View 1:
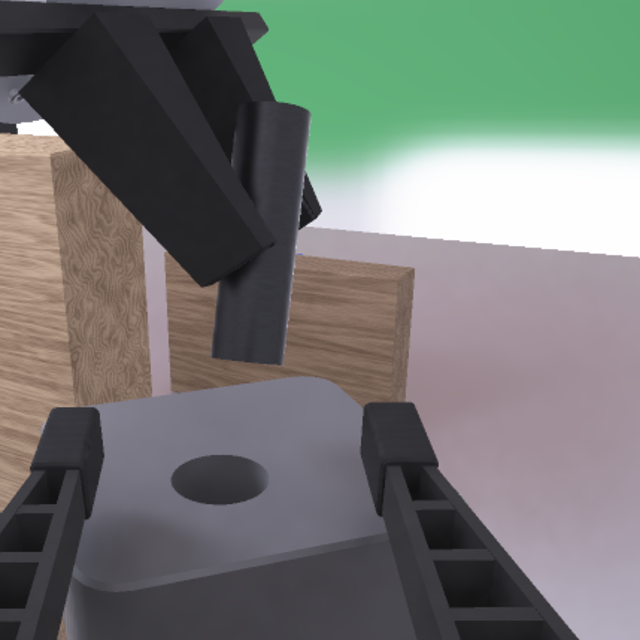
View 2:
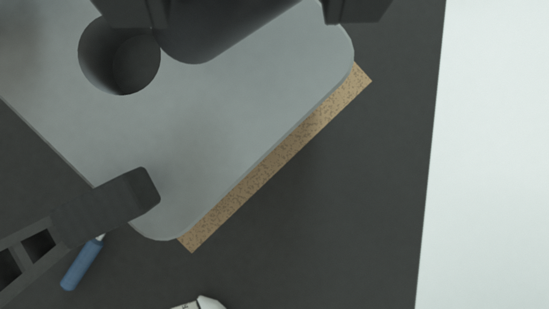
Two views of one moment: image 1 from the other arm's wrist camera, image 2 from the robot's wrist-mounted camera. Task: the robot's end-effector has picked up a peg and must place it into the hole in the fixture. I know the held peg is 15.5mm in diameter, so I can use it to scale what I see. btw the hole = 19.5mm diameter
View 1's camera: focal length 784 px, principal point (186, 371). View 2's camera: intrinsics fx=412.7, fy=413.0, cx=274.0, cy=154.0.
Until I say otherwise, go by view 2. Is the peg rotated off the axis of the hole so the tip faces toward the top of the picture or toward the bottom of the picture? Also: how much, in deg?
Down, 2°

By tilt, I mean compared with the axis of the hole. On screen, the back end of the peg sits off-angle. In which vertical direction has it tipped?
Up
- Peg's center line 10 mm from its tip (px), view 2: (203, 10)

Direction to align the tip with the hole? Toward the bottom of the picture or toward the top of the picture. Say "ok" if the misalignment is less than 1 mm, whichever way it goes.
Down

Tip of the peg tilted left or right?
Left

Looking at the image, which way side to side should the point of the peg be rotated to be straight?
Right
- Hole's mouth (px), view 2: (119, 54)
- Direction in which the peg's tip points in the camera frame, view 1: [-0.11, 0.99, 0.06]
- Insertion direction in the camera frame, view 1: [0.04, 0.92, 0.38]
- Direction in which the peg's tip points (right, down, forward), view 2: [-0.41, -0.03, 0.91]
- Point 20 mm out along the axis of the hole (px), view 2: (86, 36)
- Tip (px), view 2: (190, 25)
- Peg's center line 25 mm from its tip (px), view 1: (259, 242)
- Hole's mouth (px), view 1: (220, 478)
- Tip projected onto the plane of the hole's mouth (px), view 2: (201, 42)
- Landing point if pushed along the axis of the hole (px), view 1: (247, 434)
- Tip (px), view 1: (246, 361)

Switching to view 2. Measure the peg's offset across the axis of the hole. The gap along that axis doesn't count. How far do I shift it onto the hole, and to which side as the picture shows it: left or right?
19.4 mm to the left

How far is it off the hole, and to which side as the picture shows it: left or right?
19.4 mm to the right
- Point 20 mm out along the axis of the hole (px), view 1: (217, 385)

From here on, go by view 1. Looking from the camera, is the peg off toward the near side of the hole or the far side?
Far side

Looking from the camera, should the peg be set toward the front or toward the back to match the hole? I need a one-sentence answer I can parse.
It should be set toward the front.

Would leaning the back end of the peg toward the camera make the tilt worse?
No
